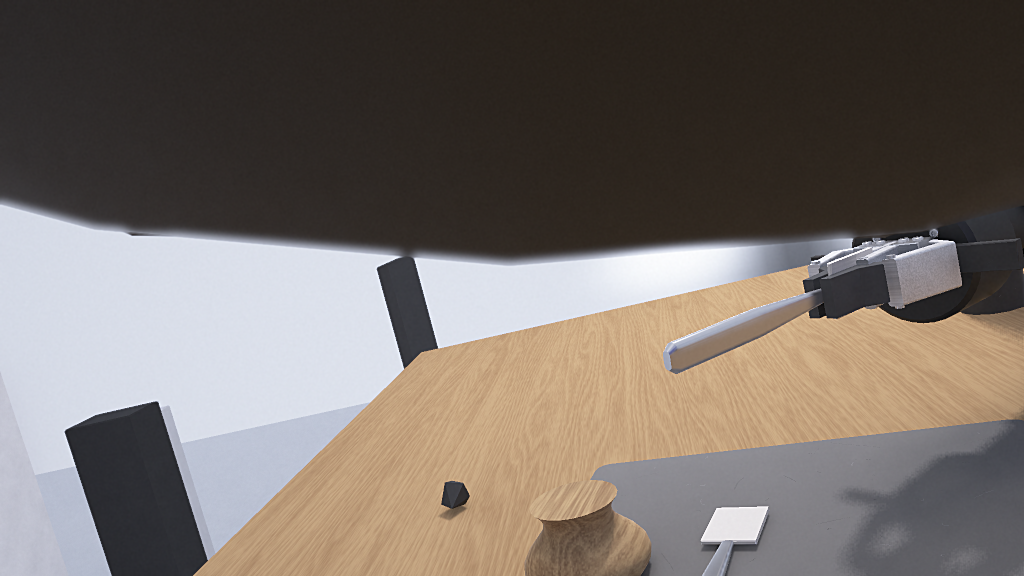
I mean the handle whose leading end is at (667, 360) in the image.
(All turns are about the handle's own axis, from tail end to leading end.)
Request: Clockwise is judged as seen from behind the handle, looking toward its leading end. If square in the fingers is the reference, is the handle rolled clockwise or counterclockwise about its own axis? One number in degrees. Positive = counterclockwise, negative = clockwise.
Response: 5
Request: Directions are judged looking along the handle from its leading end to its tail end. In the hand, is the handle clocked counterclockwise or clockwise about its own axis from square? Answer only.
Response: Clockwise
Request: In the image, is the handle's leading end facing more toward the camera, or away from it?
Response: Toward
